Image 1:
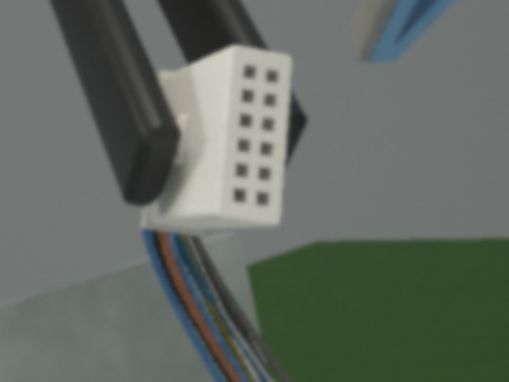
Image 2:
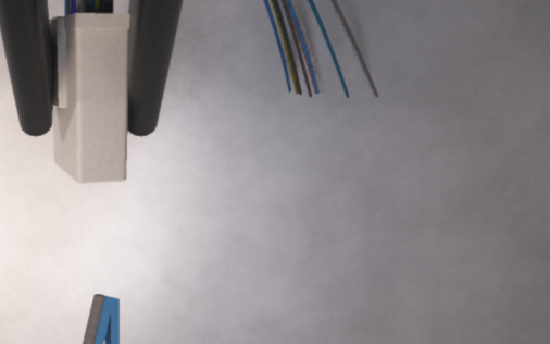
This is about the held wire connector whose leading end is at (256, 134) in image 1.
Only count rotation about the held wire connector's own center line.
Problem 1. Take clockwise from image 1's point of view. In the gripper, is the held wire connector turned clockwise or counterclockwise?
Clockwise

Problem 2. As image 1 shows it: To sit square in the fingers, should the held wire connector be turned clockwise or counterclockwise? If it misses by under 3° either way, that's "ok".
Counterclockwise

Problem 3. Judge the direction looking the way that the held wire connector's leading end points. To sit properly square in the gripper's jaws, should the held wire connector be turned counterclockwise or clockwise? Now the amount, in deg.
14° clockwise
